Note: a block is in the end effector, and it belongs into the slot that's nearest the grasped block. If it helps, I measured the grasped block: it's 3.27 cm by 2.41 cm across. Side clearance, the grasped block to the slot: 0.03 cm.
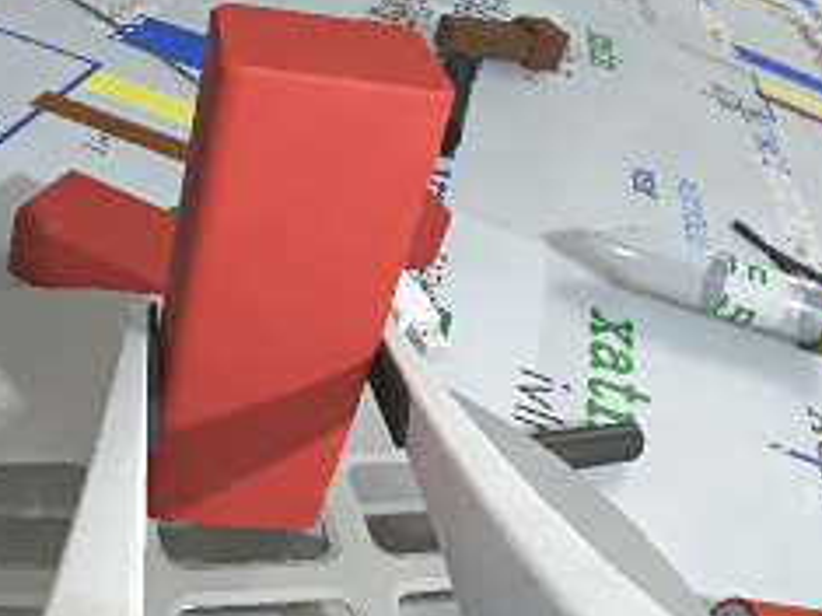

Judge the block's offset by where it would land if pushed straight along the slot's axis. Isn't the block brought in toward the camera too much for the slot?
Yes

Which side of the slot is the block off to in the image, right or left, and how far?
Left, 4 mm

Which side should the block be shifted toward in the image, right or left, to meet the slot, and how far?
Right, 4 mm

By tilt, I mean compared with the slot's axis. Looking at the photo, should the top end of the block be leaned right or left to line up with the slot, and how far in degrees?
Right, 3°

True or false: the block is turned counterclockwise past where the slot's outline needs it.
False
